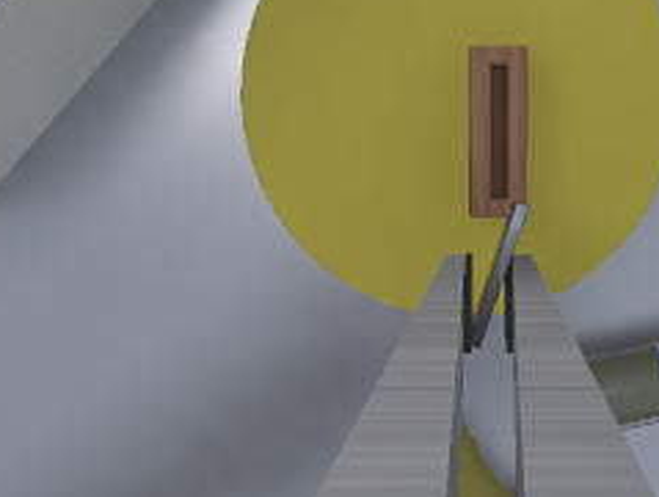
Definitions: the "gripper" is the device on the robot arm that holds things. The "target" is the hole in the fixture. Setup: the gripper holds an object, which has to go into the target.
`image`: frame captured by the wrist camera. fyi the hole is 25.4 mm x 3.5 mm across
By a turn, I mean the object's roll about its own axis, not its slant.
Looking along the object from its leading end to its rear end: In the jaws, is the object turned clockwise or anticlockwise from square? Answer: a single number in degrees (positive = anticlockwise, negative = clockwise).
19
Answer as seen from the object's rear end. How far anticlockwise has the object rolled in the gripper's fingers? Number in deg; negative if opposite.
-19
